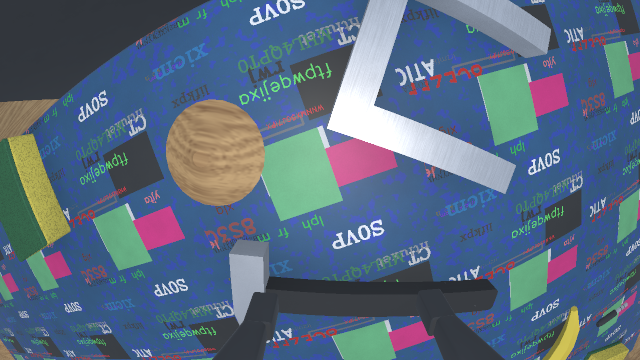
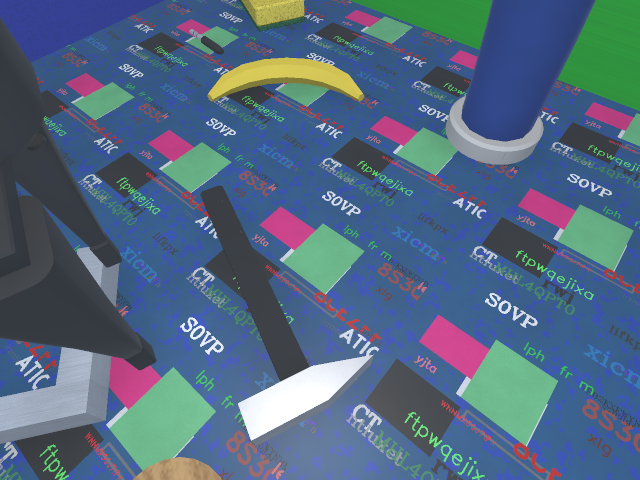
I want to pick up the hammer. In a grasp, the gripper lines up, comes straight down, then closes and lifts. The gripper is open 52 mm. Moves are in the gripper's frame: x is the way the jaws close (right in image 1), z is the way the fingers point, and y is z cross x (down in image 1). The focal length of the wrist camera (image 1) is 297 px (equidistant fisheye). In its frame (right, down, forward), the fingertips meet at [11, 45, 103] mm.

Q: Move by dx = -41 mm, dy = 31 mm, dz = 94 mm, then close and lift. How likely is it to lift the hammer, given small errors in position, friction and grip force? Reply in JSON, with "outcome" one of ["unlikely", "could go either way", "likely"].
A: {"outcome": "unlikely"}
